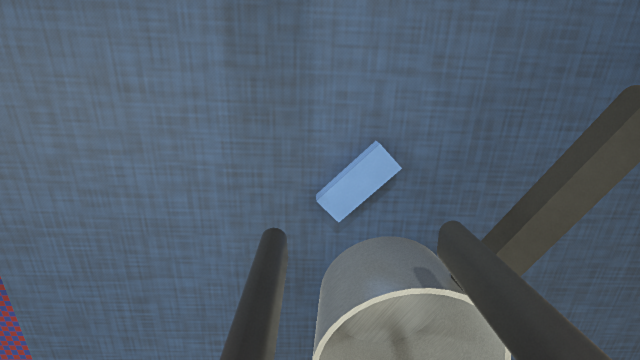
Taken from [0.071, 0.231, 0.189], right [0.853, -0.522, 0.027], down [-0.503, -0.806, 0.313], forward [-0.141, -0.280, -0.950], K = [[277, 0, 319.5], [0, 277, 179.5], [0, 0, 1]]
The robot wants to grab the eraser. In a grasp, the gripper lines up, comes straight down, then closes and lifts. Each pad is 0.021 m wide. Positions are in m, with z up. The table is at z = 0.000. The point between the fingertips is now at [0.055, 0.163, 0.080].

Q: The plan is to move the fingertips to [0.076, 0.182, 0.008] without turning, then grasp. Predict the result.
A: It slips out as the fingers close.

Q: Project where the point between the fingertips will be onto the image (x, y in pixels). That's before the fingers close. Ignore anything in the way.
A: [358, 150]

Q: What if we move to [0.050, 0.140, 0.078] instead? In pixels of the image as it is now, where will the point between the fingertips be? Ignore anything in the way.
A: [376, 280]

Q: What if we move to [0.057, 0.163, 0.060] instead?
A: [360, 222]

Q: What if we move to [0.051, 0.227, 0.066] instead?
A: [278, 122]

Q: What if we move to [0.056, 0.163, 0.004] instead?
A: [345, 187]
